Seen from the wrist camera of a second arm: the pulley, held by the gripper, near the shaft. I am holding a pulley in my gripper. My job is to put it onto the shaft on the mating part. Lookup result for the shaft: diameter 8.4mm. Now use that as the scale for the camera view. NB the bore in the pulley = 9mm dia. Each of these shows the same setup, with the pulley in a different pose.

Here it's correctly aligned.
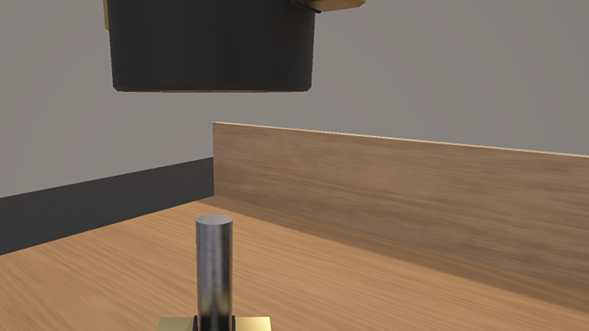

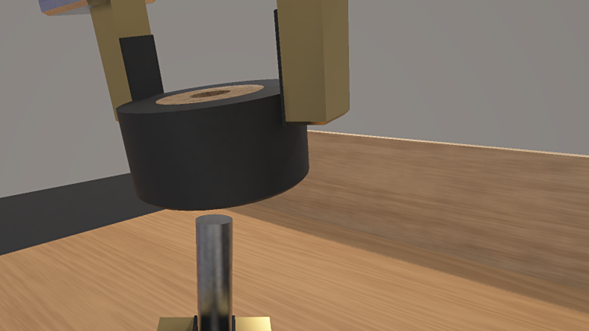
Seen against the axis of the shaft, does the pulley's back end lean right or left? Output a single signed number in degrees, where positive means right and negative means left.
-8
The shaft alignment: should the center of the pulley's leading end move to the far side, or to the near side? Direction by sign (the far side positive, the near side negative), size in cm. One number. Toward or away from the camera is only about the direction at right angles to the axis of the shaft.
-0.51
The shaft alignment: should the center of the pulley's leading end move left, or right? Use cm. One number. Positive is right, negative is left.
-0.18
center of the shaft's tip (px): (214, 219)
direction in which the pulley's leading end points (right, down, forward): [0.13, 0.91, 0.39]

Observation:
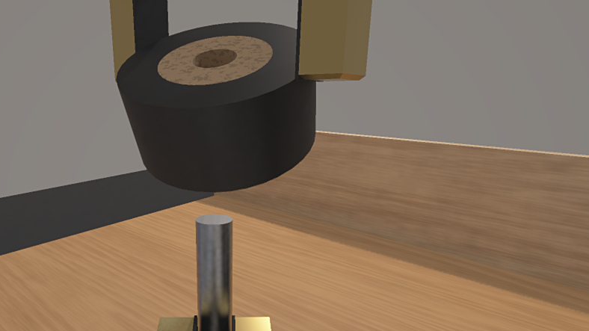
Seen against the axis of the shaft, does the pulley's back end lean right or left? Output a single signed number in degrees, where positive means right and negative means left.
-8
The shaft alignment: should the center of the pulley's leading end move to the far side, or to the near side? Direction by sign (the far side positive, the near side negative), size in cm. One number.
-0.73
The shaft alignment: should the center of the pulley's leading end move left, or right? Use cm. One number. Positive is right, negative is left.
-0.31
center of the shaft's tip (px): (214, 219)
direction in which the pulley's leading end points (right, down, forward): [0.13, 0.73, 0.67]

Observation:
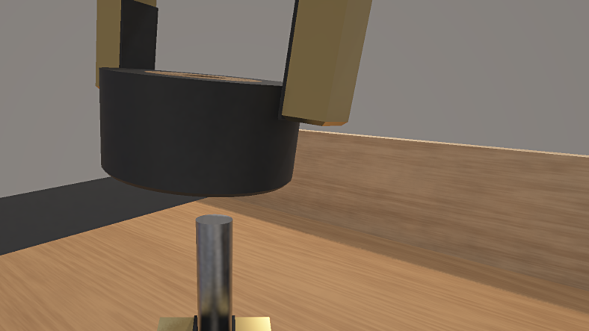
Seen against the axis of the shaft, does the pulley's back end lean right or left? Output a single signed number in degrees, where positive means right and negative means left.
5
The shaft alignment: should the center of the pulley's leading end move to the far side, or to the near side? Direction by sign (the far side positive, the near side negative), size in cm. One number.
0.13
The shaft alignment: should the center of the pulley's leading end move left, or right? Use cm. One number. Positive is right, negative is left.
0.33
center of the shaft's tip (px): (214, 219)
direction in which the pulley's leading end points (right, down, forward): [-0.08, 0.94, 0.34]
